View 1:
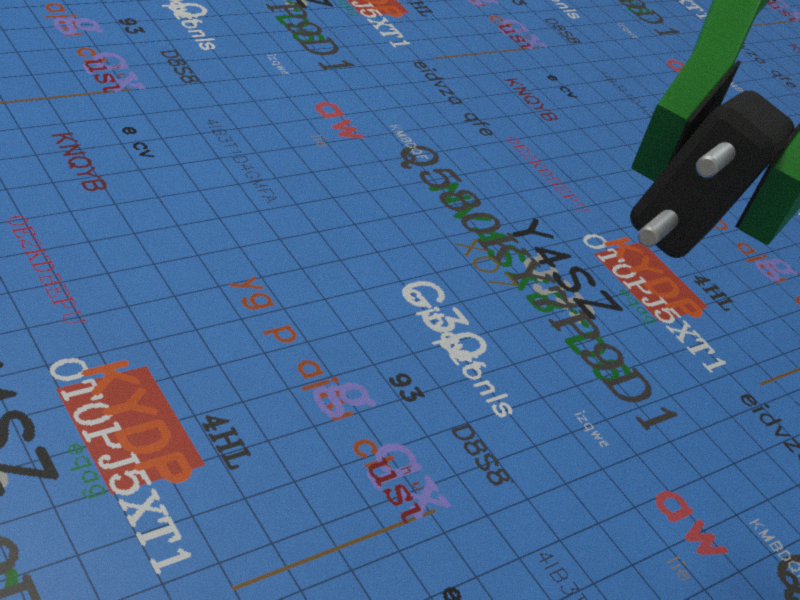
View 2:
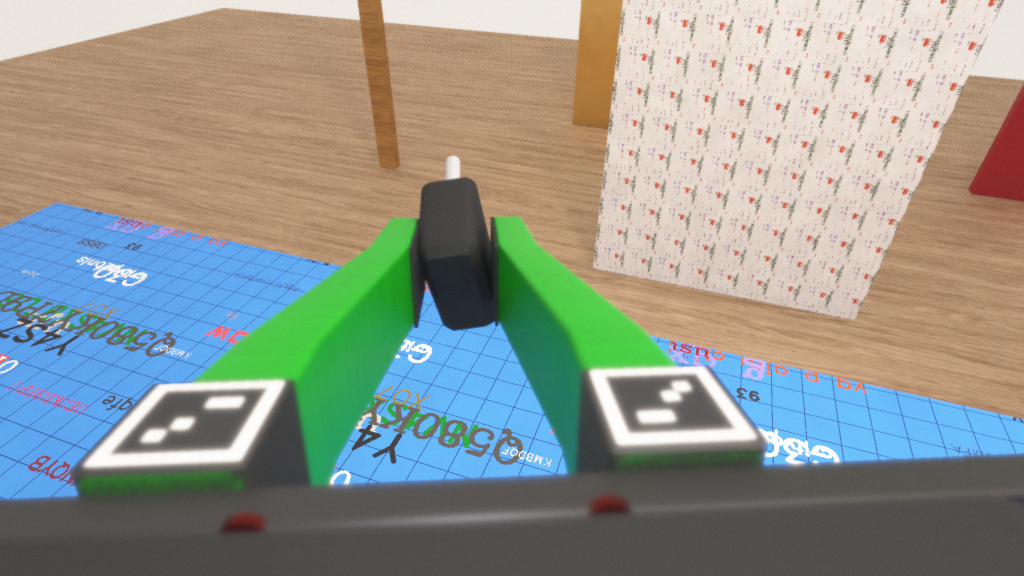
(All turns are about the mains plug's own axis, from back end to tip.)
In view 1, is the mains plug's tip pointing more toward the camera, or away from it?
toward
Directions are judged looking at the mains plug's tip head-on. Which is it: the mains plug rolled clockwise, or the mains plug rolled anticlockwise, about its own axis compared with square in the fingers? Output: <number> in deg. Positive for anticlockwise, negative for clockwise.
-10
